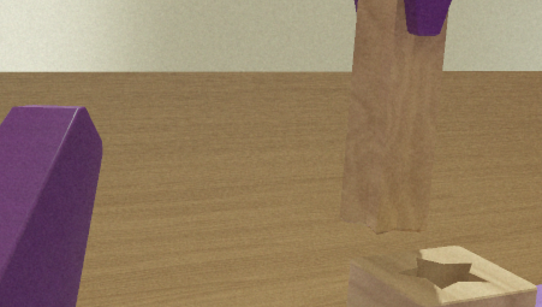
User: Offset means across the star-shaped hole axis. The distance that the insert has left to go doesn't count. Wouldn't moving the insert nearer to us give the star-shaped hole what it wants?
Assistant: Yes
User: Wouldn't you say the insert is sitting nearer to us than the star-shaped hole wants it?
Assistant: No
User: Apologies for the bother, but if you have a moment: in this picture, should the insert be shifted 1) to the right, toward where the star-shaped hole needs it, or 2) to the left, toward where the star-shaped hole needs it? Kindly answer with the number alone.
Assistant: 1
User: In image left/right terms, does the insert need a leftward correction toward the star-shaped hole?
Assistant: No
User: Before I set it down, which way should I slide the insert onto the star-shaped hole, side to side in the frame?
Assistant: Right
